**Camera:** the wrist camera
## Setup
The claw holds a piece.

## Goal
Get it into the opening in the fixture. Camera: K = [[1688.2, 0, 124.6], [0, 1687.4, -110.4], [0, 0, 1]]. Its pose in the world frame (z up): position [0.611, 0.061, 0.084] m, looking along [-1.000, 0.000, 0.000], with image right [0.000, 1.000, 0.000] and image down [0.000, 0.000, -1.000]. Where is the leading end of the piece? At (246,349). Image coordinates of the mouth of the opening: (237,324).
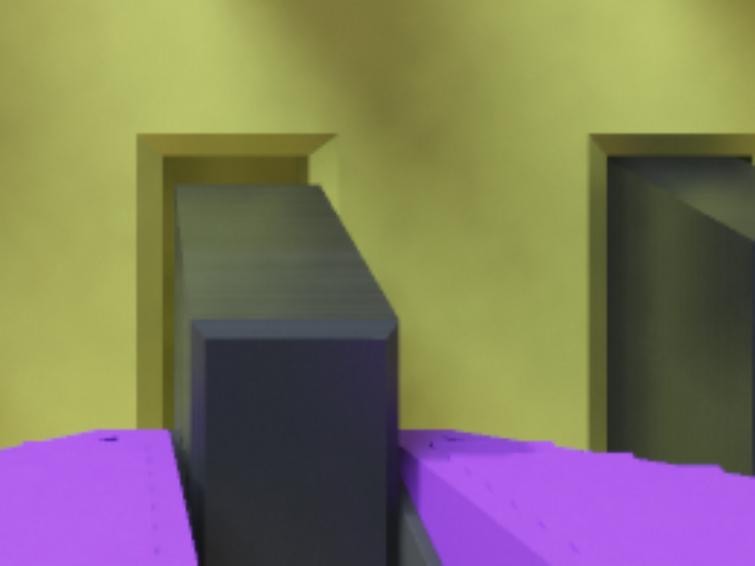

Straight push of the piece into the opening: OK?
Yes. It's lined up and straight, so guide it straight in.
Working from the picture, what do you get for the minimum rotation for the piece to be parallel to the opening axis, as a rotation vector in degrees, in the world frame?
[0, 0, 0]
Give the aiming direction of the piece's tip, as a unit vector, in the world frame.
[-1.00, 0.01, 0.01]
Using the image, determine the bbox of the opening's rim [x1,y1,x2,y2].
[163, 160, 312, 488]
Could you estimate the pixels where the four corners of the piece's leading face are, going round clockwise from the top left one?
(184,193), (308,193), (308,506), (184,506)
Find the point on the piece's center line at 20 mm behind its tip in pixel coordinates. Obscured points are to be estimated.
(267,442)
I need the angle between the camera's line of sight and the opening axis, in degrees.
15
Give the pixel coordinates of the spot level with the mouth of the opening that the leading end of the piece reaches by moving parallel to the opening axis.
(240,325)
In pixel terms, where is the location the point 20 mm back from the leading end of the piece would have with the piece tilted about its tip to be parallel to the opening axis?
(270,440)
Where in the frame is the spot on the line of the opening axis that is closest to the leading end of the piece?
(244,348)
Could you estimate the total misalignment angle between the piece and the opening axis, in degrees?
1
